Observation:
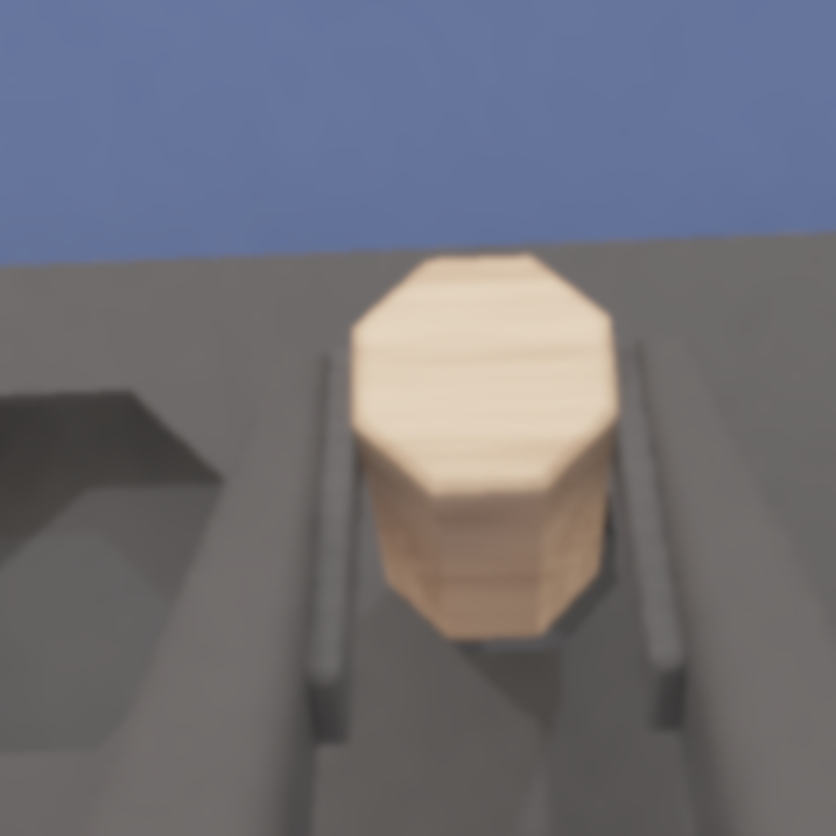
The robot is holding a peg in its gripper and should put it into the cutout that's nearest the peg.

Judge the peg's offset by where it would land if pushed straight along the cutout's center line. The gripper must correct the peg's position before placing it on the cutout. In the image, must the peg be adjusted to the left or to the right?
To the right

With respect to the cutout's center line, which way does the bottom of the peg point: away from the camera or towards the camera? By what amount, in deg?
0°

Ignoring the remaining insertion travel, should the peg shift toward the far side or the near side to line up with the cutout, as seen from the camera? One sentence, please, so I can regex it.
It should shift toward the far side.

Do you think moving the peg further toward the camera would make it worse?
Yes

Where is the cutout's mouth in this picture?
(505, 542)

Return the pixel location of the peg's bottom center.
(490, 538)

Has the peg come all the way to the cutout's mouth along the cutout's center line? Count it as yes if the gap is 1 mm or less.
No

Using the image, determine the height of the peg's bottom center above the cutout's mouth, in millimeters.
9.0 mm

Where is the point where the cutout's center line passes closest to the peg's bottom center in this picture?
(504, 504)

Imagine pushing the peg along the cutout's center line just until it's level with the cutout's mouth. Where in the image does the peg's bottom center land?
(491, 574)
